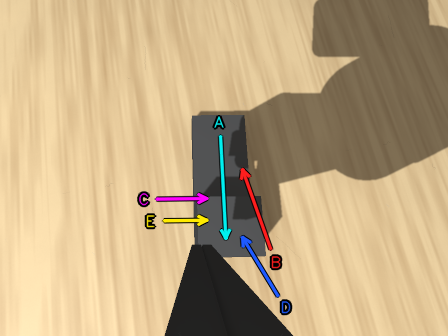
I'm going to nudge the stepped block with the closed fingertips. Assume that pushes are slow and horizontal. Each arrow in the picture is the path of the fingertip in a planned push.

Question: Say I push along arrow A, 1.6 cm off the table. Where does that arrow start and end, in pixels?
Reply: From [220, 136] to [225, 238]

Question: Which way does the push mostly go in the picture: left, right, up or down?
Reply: down

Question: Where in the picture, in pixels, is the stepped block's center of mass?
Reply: [223, 200]

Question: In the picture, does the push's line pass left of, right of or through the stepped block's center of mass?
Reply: Through it

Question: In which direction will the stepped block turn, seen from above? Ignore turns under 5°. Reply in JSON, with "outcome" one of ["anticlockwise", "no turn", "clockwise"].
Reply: {"outcome": "no turn"}
